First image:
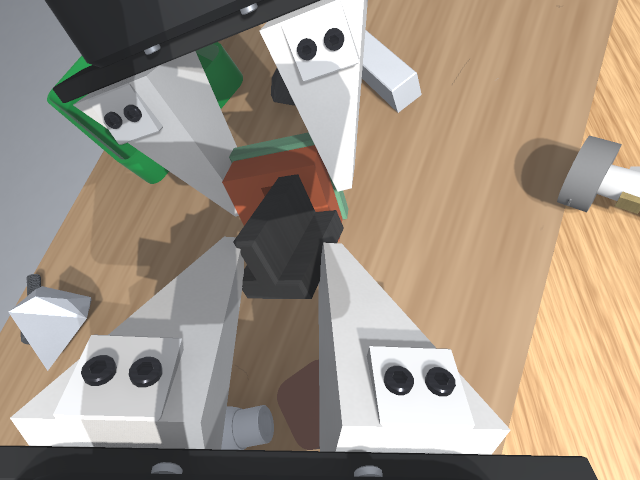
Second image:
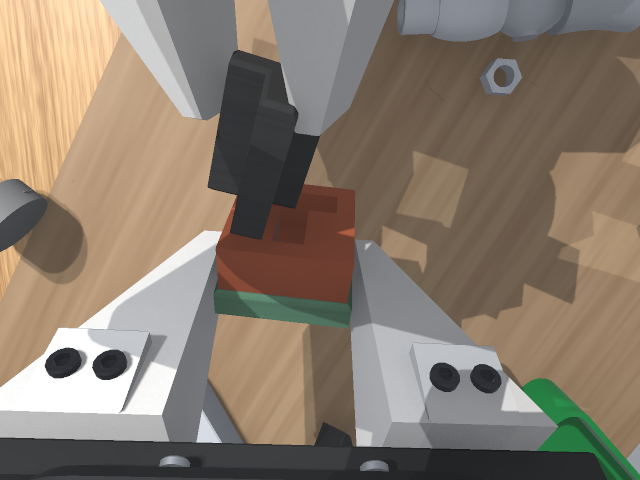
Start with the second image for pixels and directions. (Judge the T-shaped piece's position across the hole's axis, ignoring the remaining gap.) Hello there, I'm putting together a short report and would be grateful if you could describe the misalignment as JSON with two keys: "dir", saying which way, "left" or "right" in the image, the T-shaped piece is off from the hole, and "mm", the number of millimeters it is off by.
{"dir": "left", "mm": 11.6}
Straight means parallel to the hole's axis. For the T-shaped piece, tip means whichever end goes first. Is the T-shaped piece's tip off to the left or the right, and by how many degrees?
The left, 12°
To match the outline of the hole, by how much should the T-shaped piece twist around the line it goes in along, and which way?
Clockwise, 5°.
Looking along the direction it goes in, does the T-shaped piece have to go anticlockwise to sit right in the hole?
No
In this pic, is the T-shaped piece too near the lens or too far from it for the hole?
Too near
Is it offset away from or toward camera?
Toward
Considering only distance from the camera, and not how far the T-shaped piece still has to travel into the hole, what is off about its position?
It is too close to the camera
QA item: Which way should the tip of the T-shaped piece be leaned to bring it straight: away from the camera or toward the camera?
The tip should be leaned 3° toward the camera.
